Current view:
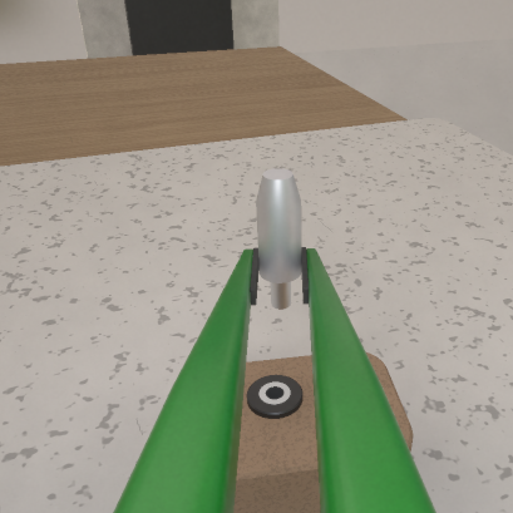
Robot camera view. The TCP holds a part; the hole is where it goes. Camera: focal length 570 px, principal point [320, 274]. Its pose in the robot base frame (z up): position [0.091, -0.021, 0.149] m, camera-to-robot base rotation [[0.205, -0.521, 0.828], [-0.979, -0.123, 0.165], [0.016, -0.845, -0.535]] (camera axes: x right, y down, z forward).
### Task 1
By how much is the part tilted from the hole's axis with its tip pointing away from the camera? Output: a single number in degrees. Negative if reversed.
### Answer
0
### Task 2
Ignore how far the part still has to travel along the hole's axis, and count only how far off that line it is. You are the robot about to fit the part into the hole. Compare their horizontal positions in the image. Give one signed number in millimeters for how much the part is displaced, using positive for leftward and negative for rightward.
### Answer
-2.7 mm
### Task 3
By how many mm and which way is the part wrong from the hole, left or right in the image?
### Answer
2.7 mm right
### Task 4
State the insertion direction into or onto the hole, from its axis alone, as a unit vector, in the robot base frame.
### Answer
[0.00, 0.00, -1.00]
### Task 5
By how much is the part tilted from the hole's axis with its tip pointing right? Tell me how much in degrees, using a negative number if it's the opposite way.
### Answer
0
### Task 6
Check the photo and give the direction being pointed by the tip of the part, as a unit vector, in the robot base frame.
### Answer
[0.00, 0.00, -1.00]
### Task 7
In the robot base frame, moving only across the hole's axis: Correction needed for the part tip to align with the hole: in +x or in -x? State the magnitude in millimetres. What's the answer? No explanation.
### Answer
+x, 0.7 mm
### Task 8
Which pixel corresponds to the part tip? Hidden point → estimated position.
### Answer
[281, 305]
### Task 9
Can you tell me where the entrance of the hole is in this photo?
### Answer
[274, 392]
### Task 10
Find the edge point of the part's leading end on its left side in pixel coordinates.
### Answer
[274, 305]
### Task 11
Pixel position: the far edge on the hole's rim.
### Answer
[274, 386]
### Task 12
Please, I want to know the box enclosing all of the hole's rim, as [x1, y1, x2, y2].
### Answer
[265, 386, 284, 399]
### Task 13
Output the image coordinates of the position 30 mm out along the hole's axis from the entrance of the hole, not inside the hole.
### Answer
[271, 314]
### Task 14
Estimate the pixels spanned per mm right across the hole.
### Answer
3.3
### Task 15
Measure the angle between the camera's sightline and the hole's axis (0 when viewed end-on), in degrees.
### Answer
46 degrees
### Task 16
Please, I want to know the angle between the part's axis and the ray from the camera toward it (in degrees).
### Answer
55 degrees
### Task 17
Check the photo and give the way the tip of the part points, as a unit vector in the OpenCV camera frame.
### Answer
[-0.02, 0.84, 0.54]
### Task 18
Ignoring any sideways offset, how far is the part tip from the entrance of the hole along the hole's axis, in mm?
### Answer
34.0 mm
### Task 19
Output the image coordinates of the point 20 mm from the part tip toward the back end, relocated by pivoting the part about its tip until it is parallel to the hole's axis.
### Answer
[279, 241]
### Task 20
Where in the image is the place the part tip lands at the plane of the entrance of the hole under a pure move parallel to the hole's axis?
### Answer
[283, 396]
